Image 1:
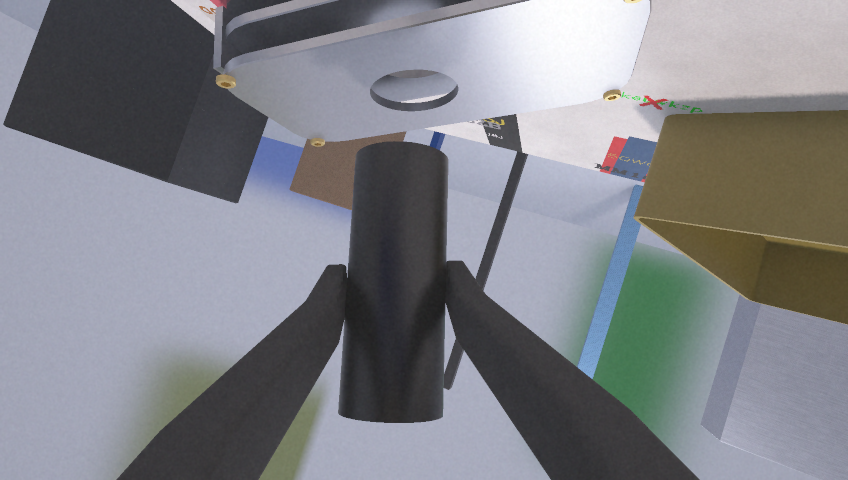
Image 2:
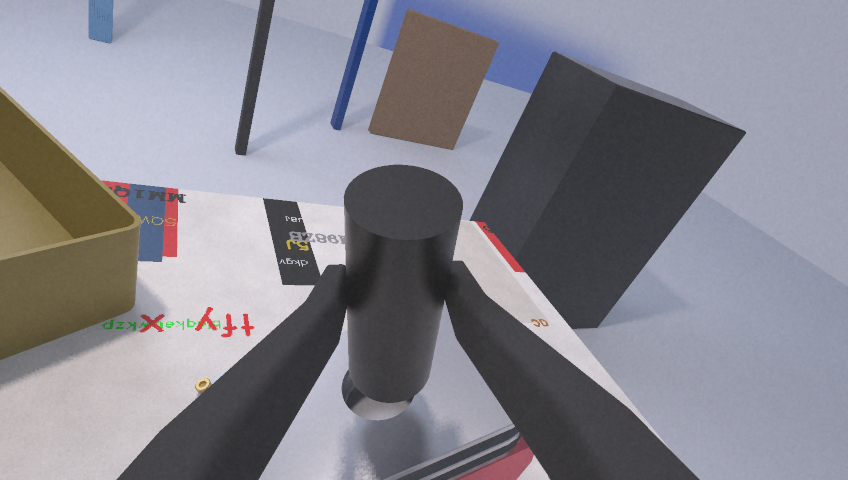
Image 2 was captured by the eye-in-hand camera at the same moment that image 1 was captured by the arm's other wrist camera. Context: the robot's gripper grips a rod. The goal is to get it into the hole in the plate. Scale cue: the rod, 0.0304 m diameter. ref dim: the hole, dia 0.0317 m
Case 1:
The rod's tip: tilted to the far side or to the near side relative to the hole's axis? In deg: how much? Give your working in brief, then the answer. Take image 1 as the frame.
If it were straight, the rod would be seen about 71° from end-on
It's seen about 68° from end-on
Its rear end leans 71 - 68 = 3° to the near side, so its tip points to the far side
Answer: 3° to the far side

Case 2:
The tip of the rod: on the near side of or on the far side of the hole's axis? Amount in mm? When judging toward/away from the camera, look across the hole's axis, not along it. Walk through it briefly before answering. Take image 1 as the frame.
Image 1: tip at (402, 160), hole at (414, 92)
Image 2: tip at (390, 364), hole at (379, 384)
Let g be the gap along the axis, d the offset away from image 1's camera, and s the offset to the right in image 1
s ≈ -4.9 mm
In image 1 it looks 21.1 mm out along the axis: 0.89 g + 0.45 d + 0.01 s = 21.1
In image 2 it looks 6.8 mm out along the axis: 0.53 g + 0.85 d + 0.03 s = 6.8
Solving: g = 28.7 mm, d = -9.7 mm
Answer: 9.7 mm to the near side
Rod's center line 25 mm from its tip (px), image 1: (398, 235)
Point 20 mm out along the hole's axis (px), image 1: (416, 145)
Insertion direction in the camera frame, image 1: [-0.04, -0.99, 0.16]
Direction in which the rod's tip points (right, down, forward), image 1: [0.03, -0.98, 0.22]
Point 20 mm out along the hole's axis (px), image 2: (376, 356)
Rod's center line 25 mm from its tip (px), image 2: (393, 323)
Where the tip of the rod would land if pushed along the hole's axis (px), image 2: (392, 404)
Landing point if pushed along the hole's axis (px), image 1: (399, 79)

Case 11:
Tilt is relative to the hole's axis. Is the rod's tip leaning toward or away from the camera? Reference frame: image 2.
It's leaning away from the camera.

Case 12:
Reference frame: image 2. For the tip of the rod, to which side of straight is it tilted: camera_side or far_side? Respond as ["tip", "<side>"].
["tip", "far_side"]
